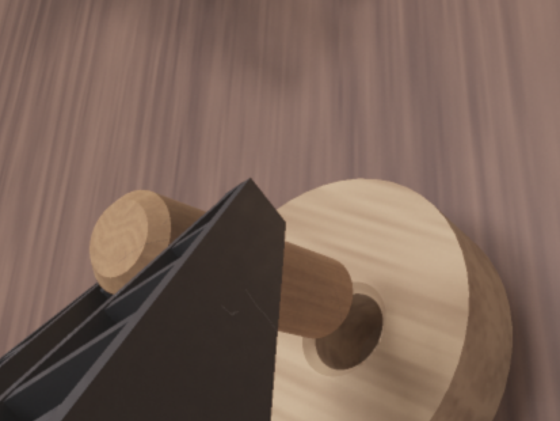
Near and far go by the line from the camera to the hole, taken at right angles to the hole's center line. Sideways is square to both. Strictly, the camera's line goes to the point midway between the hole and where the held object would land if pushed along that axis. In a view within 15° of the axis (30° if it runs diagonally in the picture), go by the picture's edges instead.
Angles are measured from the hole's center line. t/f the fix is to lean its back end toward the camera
false
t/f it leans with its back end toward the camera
true
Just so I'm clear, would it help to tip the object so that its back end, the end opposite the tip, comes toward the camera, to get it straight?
No
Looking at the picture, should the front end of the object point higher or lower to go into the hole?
lower
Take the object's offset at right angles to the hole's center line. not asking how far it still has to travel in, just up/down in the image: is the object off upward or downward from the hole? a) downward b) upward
b
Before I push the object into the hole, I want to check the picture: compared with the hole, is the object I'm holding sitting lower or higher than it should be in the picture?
higher
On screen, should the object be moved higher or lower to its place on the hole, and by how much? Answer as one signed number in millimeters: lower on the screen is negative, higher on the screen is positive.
-2.9 mm
